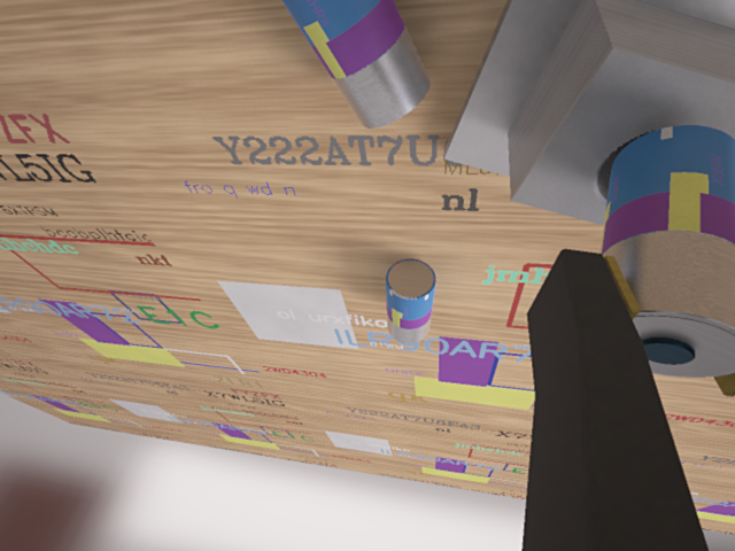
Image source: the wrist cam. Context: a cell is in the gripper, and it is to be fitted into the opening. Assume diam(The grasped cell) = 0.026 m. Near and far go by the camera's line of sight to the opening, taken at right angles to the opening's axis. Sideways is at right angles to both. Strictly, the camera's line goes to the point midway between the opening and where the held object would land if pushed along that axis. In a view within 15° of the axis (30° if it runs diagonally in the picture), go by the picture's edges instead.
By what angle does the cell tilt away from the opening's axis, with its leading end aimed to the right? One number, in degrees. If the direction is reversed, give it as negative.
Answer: 13

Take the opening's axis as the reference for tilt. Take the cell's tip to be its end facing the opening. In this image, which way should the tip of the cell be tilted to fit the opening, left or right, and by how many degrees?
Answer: Left, 13 degrees

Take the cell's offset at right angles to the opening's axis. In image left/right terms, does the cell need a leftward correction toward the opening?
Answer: Yes

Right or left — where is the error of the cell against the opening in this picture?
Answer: Right

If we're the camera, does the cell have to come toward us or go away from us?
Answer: away from us
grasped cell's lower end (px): x=672, y=168
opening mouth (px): x=655, y=174
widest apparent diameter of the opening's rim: 127 px
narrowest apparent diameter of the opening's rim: 72 px
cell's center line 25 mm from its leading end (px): x=669, y=246
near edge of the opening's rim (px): x=640, y=138
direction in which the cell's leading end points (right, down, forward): [0.37, -0.81, 0.46]
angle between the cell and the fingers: 22°
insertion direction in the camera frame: [0.17, -0.80, 0.58]
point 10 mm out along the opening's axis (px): x=664, y=200
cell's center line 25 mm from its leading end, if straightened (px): x=702, y=244
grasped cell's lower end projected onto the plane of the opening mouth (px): x=668, y=159
